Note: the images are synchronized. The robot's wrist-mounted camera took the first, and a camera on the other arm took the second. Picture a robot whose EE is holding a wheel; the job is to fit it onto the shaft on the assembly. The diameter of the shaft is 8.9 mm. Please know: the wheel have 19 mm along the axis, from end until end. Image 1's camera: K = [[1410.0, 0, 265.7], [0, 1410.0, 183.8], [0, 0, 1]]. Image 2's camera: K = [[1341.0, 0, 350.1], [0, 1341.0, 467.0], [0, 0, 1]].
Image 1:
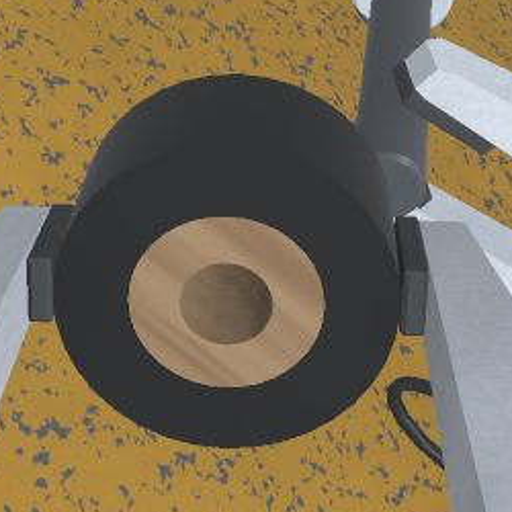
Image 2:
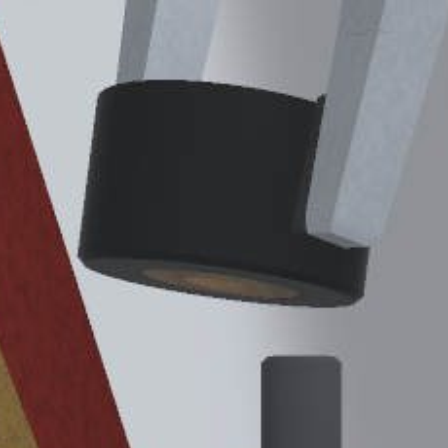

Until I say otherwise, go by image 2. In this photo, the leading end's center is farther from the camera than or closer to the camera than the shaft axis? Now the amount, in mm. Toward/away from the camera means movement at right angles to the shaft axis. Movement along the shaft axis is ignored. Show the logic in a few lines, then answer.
Image 2: leading end at x=221, y=284, shaft at x=301, y=357
Image 1: leading end at x=236, y=216, shaft at x=387, y=188
Let g be the gap along the axis, d the offset away from image 2's camera, and s the offset to the right in image 2
s ≈ -9.2 mm
In image 2 it looks 8.6 mm out along the axis: 1.0 g - 0.06 d = 8.6
In image 1 it looks -16.2 mm across the axis (right is positive): -0.8 d + 0.6 s = -16.2
Solving: g = 9.4 mm, d = 13.4 mm
Final answer: farther, 13.4 mm
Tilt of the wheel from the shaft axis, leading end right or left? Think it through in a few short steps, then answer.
Leading end at x=221, y=284
10 mm back along its center line: x=231, y=201
If it were straight, that would be at x=220, y=200
The difference has a component of 10.7 px right
At about 8.41 px/mm, that's 10.7 / 8.41 = 1.3 mm
Its back end leans asin(1.3 / 10) = 7° that way, so its leading end points left
Final answer: left
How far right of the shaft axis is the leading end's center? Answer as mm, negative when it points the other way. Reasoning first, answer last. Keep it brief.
Leading end at x=221, y=284, shaft at x=301, y=357
Gap along the axis ≈ 9.5 mm
Pushed straight on, it lands at x=221, y=364
Its miss has a component of 80.2 px left
Scale that way ≈ 8.73 px/mm
Offset = 80.2 / 8.73 = 9.2 mm
Final answer: -9.2
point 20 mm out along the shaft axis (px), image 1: x=379, y=288
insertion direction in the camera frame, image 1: [0.11, -0.51, 0.85]
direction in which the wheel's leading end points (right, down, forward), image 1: [0.03, -0.42, 0.90]
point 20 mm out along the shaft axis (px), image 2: x=301, y=174
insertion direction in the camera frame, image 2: [0.00, 1.00, 0.02]
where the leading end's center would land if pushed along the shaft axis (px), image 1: x=247, y=173
